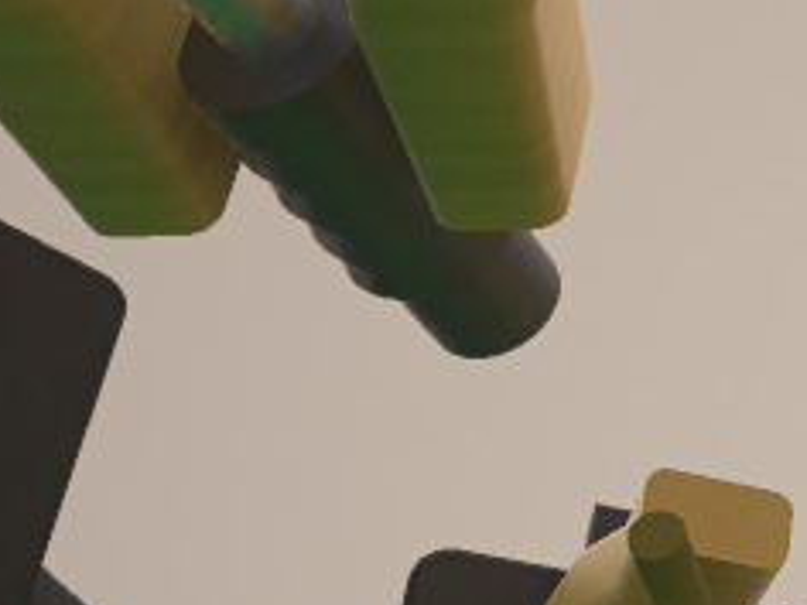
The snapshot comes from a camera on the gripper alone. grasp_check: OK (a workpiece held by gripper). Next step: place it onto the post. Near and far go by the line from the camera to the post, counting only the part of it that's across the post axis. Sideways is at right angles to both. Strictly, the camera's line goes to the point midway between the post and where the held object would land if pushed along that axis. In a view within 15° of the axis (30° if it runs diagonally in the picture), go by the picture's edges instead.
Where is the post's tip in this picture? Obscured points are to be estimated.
x=656, y=535
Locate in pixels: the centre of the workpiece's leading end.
x=496, y=302
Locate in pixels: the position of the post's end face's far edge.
x=647, y=513
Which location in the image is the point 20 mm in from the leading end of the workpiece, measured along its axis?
x=353, y=128
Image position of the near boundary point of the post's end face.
x=665, y=557
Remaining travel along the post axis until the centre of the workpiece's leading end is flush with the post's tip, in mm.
29 mm
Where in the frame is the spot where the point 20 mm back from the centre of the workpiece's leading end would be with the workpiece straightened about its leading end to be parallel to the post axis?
x=408, y=101
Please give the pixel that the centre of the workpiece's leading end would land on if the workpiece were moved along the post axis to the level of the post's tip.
x=590, y=516
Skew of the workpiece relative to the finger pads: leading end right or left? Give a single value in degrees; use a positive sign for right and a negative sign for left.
+9
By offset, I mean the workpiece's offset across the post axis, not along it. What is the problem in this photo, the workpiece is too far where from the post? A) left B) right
A
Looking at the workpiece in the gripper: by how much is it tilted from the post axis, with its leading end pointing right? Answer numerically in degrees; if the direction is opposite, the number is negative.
+11
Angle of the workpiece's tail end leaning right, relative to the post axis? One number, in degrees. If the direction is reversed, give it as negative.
-11
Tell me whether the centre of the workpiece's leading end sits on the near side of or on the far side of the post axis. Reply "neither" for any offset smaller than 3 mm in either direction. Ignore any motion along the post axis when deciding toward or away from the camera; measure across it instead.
Far side
